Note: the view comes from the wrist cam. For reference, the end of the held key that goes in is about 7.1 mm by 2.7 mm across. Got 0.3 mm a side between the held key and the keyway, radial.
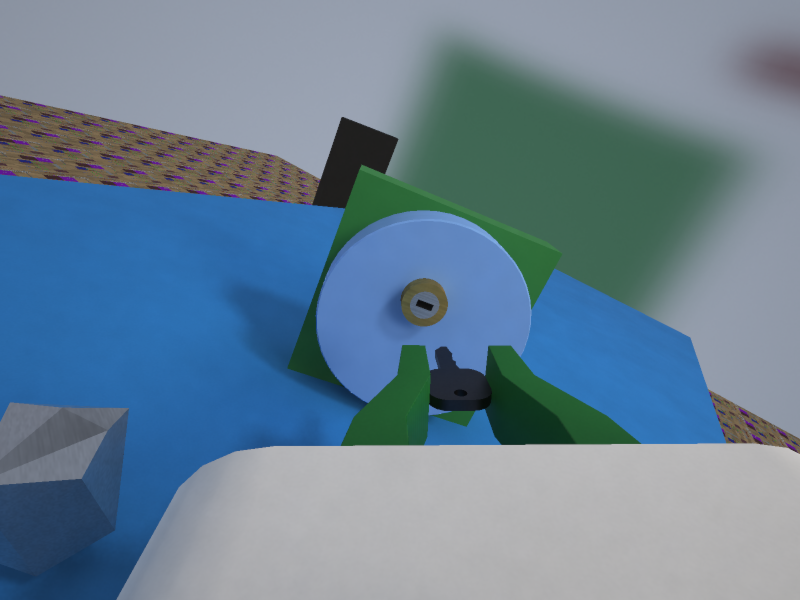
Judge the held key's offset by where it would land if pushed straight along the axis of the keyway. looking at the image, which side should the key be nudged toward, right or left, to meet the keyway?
left
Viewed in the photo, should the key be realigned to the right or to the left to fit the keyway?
Left
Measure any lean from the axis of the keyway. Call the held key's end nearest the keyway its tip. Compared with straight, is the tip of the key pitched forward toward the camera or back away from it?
The tip is pitched back away from the camera.
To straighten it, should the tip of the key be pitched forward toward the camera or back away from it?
The tip should be pitched forward toward the camera.
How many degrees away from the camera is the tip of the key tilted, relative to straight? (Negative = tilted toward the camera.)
3°
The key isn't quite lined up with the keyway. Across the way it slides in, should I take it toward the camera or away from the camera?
toward
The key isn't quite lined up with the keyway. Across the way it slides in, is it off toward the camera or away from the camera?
away
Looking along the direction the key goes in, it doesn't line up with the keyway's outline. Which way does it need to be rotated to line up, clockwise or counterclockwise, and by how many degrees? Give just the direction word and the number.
clockwise 21
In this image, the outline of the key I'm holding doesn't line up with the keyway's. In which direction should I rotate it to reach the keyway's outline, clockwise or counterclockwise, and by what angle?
Clockwise, 21°.
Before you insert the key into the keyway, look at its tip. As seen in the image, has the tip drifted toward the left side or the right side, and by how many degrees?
The left side, 2 degrees
